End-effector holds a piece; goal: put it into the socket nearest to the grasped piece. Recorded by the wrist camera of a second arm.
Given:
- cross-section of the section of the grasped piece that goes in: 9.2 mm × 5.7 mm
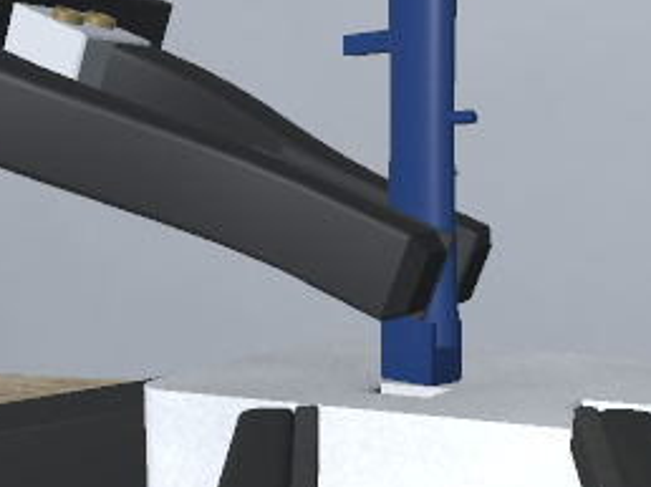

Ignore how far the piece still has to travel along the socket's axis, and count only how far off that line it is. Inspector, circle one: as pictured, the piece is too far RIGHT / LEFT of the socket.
Right
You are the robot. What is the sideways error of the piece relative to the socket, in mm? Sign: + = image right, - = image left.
+2.3 mm
